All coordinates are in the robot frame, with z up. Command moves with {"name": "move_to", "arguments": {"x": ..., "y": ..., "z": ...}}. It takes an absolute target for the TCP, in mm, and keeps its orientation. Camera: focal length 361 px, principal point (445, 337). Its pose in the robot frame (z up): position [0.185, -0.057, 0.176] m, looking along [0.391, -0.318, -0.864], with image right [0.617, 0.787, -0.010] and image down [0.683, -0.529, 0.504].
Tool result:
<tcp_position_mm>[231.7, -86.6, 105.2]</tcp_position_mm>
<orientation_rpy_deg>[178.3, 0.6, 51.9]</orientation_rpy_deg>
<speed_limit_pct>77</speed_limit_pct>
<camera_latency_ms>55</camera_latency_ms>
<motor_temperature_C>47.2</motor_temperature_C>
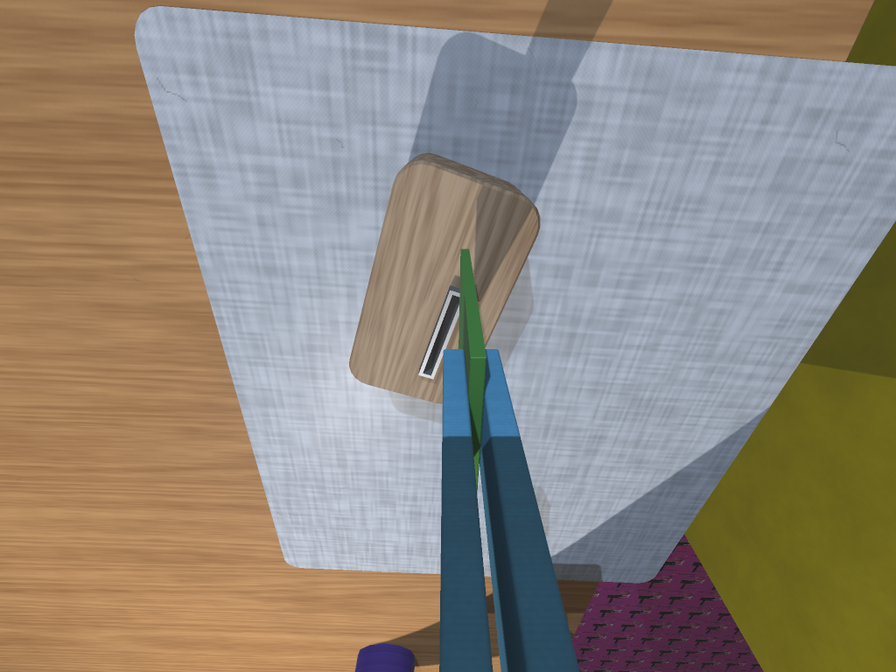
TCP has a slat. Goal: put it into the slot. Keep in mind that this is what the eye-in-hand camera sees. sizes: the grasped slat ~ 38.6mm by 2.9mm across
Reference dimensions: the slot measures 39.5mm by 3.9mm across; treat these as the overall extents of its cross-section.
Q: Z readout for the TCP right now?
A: 105.2

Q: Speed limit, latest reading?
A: 77%
